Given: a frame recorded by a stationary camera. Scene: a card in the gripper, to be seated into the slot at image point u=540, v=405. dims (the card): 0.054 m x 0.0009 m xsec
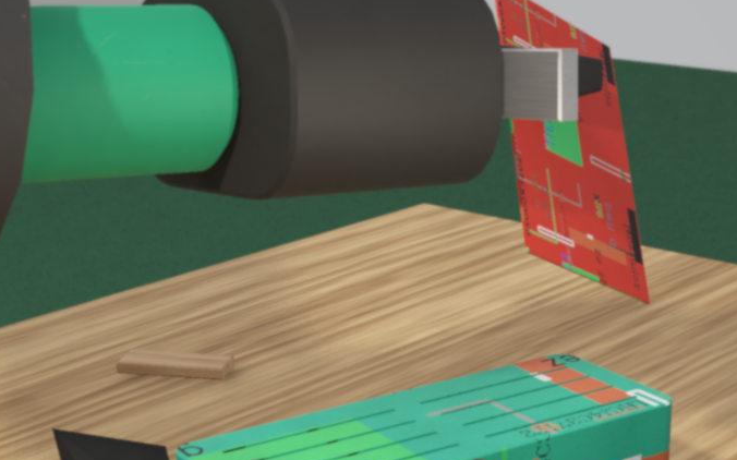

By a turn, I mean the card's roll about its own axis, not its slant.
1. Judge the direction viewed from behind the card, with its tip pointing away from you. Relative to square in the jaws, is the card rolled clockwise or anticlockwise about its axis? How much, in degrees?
anticlockwise, 9°
